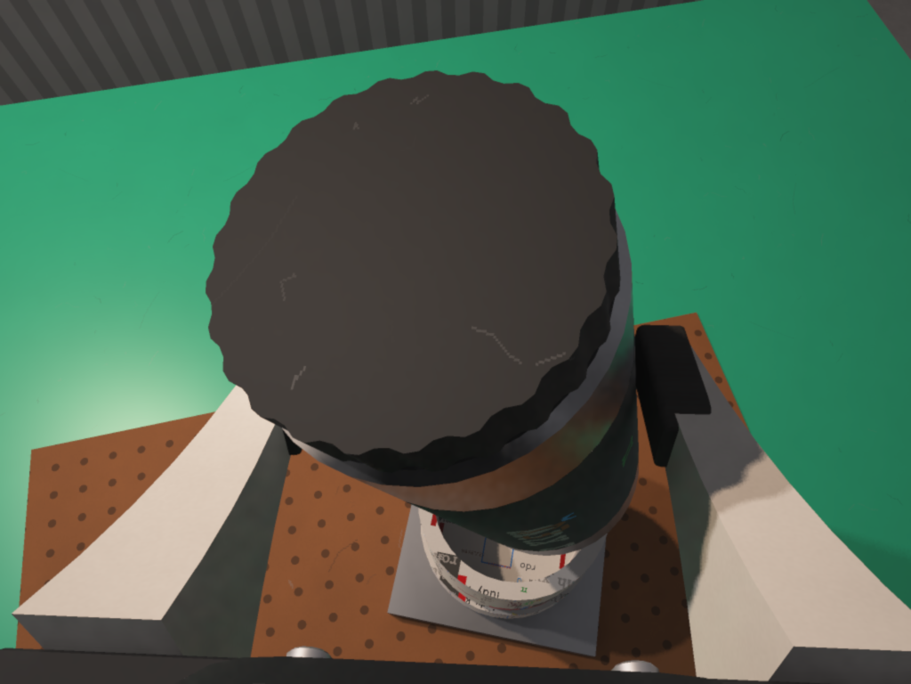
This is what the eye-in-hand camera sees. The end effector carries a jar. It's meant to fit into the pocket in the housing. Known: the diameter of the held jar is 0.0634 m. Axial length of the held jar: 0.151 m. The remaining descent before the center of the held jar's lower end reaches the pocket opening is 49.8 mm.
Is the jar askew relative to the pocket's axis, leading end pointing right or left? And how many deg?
right, 14°
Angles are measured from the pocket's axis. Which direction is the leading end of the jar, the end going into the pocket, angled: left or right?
right
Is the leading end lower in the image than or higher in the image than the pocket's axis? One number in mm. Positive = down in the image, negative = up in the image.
-0.8
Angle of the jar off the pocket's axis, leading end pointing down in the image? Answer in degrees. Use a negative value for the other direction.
-5
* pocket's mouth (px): (513, 497)
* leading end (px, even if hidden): (544, 460)
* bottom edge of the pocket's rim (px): (517, 582)
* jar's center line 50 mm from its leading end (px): (519, 424)
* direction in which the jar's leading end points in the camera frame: [0.26, 0.36, 0.90]
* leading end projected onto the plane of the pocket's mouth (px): (532, 495)
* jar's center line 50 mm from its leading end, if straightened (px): (562, 408)
